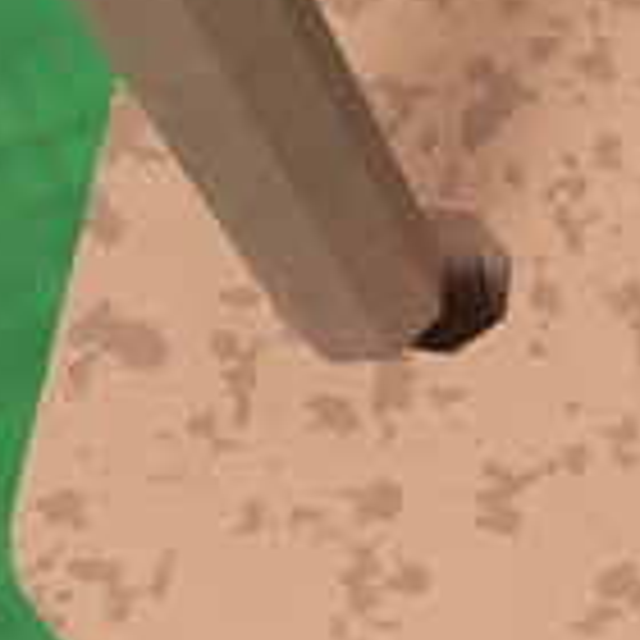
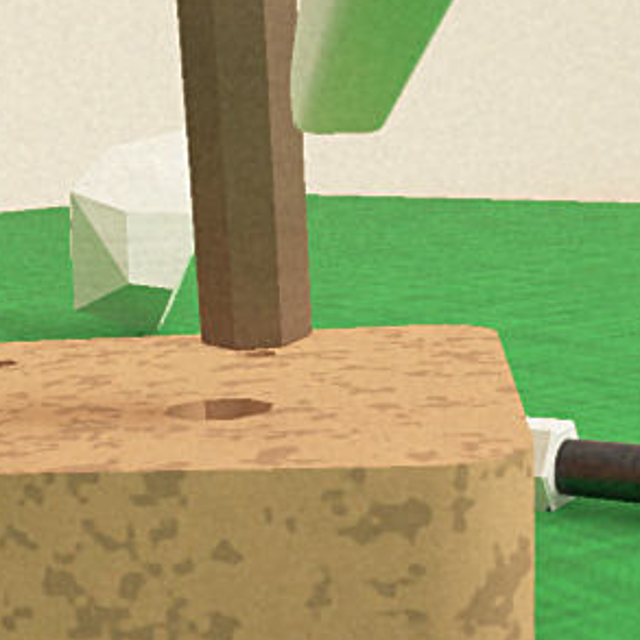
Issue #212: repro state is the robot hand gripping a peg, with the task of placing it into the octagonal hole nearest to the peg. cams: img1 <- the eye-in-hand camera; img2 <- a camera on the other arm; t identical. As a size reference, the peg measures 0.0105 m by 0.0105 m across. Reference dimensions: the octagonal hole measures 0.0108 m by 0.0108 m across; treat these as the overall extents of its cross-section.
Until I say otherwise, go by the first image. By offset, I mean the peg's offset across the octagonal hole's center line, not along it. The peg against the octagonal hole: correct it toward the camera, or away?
away
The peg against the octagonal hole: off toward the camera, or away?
toward the camera
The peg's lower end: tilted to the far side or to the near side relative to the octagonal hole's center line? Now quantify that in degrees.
3° to the near side
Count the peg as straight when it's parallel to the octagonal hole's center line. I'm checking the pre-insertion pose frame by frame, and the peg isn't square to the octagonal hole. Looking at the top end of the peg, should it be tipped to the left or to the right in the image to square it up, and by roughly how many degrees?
To the right, about 7°
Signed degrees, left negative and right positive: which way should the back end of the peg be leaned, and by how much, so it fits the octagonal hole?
+7°
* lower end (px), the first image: (365, 289)
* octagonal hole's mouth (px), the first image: (434, 278)
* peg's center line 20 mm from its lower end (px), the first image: (292, 164)
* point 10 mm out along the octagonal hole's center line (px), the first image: (424, 223)
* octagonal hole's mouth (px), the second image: (218, 409)
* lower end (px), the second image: (255, 335)
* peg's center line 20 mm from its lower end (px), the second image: (243, 128)
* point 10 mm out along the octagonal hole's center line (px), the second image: (213, 311)
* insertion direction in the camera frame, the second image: [0.08, 0.97, 0.23]
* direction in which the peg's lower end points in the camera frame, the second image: [0.10, 0.93, 0.35]
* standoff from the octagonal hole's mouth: 8 mm
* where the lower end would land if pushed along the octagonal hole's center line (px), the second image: (259, 414)
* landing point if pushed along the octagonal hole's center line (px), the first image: (375, 331)
